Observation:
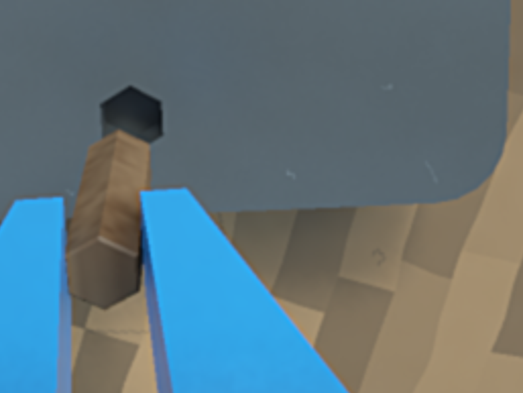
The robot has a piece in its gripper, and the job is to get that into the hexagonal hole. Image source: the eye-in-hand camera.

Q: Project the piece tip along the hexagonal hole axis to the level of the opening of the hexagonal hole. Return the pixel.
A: [125, 123]
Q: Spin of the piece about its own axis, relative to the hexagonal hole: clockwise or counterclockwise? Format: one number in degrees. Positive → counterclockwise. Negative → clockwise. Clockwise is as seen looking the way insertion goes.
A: 0
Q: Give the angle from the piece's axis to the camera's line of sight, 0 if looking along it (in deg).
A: 26
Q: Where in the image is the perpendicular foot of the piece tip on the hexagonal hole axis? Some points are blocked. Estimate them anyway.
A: [127, 155]
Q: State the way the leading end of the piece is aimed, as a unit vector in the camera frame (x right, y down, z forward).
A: [0.04, -0.37, 0.93]
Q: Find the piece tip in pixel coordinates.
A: [120, 160]
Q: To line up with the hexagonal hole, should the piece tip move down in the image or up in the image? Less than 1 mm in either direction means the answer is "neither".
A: neither
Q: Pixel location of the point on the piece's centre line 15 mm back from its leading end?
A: [109, 225]
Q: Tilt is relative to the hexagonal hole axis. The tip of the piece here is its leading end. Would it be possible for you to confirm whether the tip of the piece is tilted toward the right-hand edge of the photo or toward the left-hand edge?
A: It is tilted toward the right-hand edge.
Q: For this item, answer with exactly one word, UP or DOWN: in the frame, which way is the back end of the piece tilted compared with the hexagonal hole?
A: DOWN
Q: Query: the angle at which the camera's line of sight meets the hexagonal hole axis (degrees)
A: 14
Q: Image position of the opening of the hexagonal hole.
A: [131, 119]
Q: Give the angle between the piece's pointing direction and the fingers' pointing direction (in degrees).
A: 7
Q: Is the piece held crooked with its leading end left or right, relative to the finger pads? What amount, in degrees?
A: 7 degrees right
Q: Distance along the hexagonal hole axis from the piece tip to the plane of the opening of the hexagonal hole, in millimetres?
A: Can't tell exactly from nearly end-on: about 10 to 24 mm. A look from the side would help.
